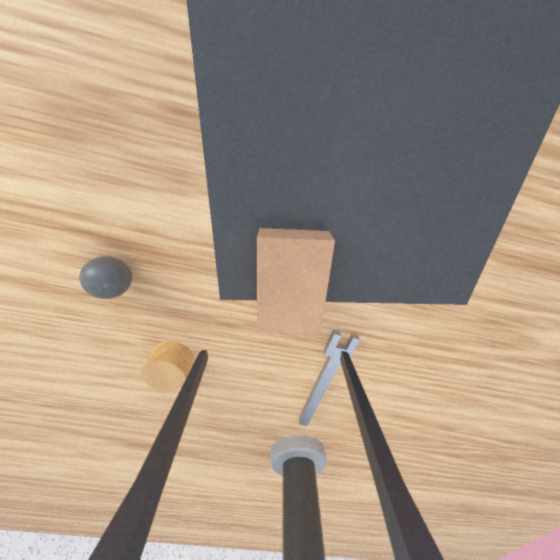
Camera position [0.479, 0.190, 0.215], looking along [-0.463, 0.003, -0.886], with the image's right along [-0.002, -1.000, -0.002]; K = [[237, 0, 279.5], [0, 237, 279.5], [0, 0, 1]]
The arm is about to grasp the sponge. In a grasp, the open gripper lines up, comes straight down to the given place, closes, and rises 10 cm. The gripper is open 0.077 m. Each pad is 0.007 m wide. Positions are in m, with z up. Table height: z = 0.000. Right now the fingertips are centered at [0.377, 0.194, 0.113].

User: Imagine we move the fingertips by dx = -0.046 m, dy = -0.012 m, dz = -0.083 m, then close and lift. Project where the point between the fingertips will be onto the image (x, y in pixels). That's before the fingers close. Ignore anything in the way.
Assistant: [288, 326]

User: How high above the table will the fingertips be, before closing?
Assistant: 0.031 m

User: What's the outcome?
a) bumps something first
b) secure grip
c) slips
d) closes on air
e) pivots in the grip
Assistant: d

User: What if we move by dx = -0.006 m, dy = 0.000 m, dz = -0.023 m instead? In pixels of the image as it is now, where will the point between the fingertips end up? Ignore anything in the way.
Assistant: [275, 335]

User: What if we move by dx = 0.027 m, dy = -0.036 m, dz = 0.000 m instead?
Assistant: [342, 316]
